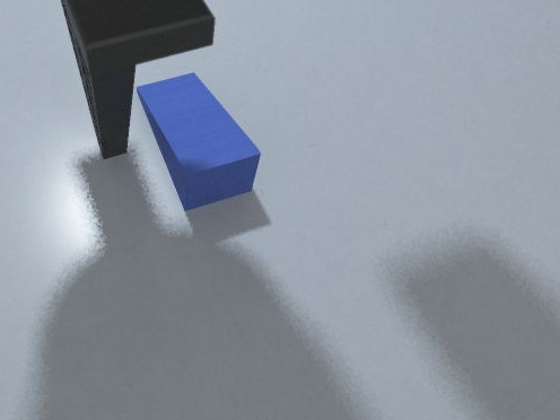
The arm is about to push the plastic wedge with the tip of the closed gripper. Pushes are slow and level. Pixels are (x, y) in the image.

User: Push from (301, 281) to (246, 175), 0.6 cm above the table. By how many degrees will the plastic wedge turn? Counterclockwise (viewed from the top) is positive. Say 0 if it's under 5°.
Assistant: 9
